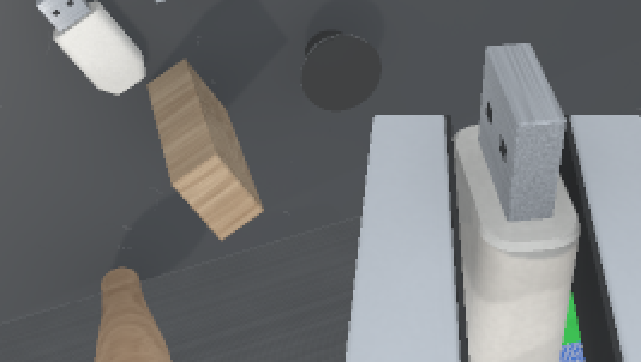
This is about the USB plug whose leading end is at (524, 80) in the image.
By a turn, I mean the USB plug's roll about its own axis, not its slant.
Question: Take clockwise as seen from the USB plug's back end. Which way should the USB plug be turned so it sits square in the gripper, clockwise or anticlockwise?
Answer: Anticlockwise
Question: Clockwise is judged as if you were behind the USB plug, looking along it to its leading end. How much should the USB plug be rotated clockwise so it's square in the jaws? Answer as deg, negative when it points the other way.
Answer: -10
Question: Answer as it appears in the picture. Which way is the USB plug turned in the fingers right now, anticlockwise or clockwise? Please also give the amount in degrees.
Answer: Anticlockwise, 10°
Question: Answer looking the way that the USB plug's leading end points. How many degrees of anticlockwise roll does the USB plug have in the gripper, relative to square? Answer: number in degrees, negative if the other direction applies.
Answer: -10
